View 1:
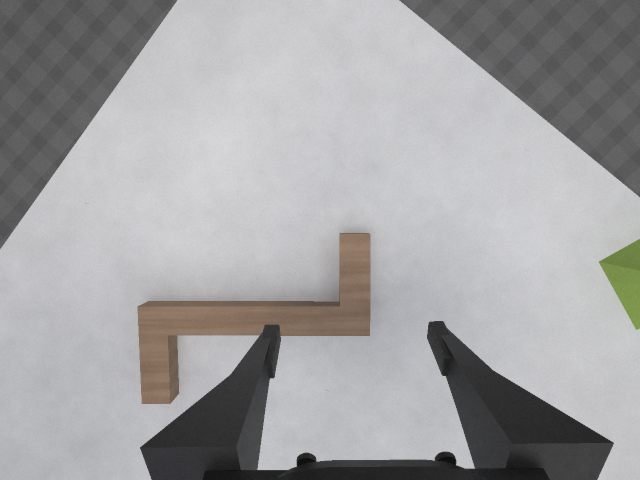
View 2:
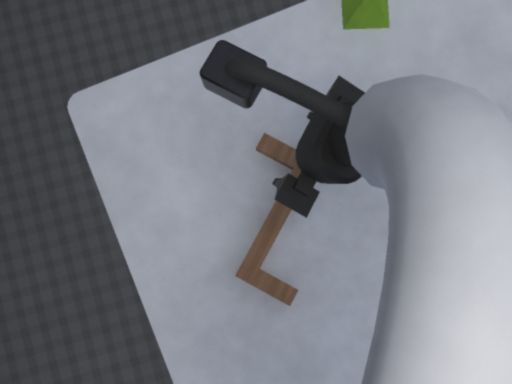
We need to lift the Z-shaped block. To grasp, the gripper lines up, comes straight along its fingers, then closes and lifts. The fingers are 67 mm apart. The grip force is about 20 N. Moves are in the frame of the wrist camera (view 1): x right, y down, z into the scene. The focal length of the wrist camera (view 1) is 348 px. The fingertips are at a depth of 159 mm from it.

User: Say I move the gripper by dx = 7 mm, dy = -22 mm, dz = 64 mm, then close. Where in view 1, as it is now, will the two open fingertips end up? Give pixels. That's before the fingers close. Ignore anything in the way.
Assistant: (301, 272) and (406, 269)

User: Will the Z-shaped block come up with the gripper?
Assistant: Yes

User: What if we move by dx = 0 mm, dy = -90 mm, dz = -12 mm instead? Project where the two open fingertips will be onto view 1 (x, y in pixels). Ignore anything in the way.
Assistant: (277, 128) and (436, 122)

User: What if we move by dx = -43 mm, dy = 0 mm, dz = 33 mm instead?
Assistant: (210, 316) and (331, 314)

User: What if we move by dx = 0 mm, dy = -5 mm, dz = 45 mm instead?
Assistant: (289, 304) and (403, 301)

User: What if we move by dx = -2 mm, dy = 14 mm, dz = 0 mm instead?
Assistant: (276, 362) and (423, 360)

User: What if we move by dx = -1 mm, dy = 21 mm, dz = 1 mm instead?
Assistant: (279, 376) and (425, 374)

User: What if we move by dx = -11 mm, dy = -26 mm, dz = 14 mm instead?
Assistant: (260, 273) and (395, 269)

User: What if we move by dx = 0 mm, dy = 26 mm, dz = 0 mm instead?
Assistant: (280, 389) and (427, 387)

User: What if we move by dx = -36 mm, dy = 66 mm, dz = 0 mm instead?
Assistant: (202, 475) and (348, 474)
